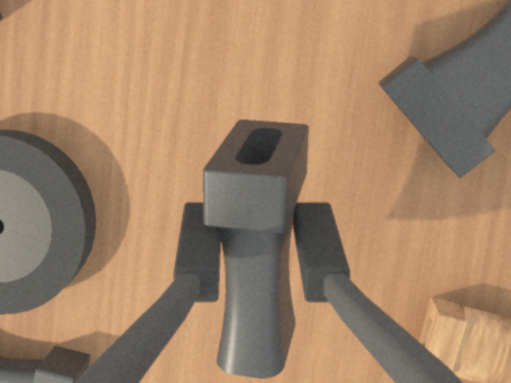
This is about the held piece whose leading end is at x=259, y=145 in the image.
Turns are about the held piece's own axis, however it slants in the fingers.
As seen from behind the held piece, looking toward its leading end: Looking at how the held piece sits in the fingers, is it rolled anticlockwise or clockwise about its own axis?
anticlockwise
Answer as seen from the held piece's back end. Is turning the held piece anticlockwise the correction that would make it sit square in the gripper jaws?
no
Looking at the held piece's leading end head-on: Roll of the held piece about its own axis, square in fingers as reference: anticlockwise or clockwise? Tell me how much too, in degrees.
13° clockwise
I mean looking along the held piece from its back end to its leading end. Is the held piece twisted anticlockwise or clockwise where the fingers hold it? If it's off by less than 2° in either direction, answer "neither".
anticlockwise
